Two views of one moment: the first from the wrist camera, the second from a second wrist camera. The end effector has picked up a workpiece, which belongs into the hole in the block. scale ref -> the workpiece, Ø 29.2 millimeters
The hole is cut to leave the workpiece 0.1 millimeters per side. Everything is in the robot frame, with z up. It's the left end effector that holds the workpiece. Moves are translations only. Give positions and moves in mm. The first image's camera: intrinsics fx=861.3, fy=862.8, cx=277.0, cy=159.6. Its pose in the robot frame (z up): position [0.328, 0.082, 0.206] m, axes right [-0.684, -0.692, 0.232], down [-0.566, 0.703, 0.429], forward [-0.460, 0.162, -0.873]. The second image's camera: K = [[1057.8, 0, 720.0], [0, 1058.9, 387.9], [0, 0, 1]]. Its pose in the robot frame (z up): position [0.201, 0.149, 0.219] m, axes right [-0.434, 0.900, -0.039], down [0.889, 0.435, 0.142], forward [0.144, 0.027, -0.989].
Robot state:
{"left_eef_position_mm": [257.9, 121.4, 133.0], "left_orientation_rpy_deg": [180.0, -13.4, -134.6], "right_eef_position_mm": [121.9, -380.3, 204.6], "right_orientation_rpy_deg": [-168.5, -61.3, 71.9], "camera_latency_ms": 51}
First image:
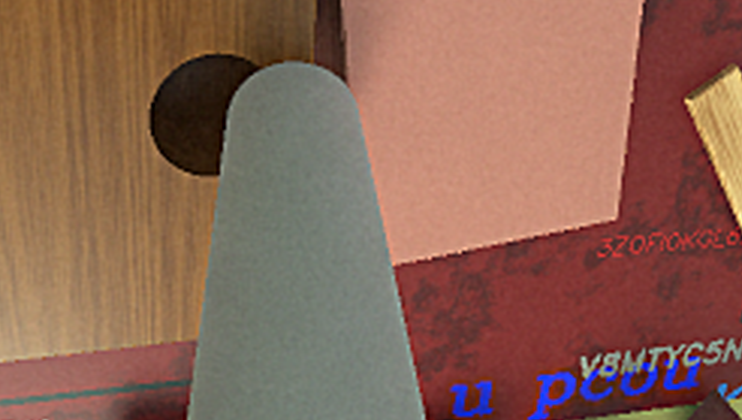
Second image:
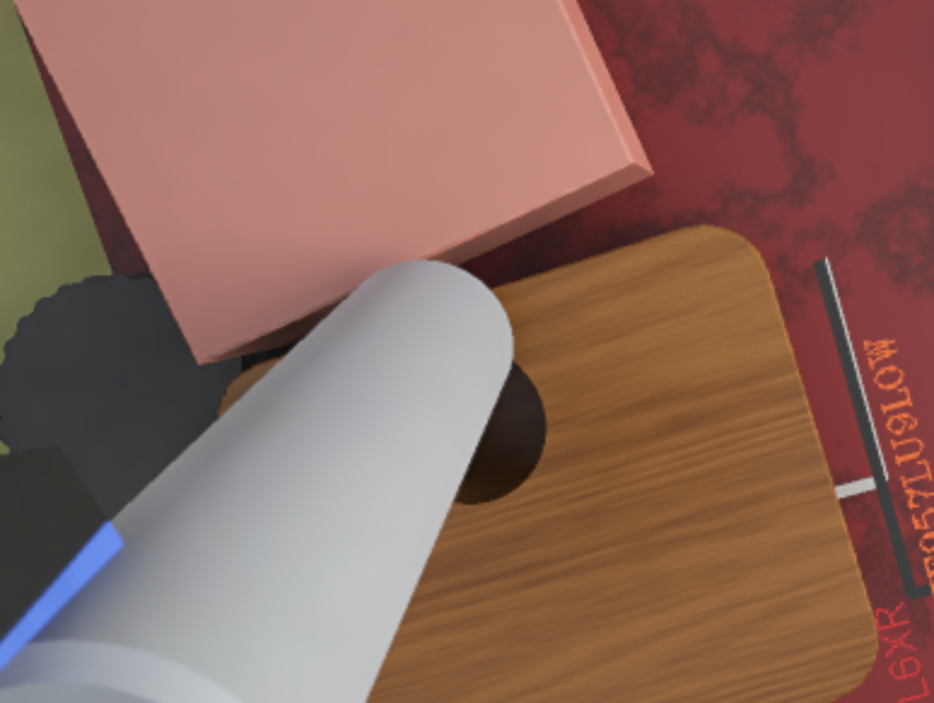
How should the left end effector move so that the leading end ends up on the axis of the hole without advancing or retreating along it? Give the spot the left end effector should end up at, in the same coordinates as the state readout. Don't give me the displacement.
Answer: [270.3, 132.4, 133.0]

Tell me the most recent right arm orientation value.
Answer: [-168.5, -61.3, 71.9]
